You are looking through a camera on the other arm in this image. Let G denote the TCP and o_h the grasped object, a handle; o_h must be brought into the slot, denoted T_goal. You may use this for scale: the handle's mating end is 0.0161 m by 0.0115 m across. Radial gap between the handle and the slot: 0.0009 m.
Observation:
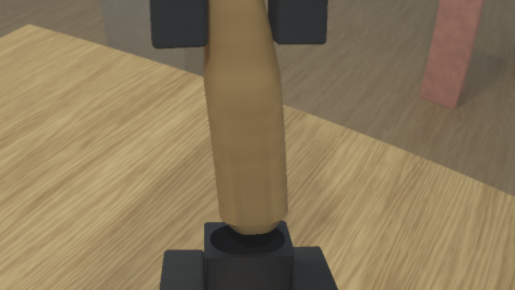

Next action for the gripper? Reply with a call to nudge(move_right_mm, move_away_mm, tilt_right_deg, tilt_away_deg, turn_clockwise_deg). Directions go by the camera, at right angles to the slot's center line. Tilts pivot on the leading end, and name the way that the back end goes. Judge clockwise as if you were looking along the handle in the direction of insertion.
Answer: nudge(-1.6, -1.9, 5, 2, -3)
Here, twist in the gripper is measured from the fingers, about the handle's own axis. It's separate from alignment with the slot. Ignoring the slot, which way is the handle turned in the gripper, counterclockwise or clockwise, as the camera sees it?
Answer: It's turned clockwise in the gripper.
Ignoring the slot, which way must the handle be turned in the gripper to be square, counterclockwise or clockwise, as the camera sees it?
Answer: It must be turned counterclockwise in the gripper.
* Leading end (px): (254, 226)
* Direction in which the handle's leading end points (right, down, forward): [0.15, 0.89, 0.43]
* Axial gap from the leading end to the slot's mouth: 2.2 mm
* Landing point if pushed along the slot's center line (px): (254, 234)
